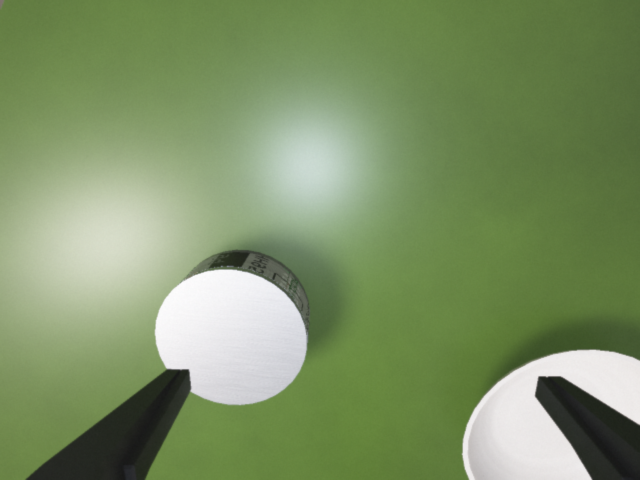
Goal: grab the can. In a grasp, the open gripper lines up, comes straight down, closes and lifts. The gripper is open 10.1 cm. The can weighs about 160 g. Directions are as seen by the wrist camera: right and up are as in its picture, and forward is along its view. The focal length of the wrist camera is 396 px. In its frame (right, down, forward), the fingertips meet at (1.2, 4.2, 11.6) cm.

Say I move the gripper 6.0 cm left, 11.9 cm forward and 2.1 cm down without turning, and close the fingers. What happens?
It's held firmly, and lifts cleanly.
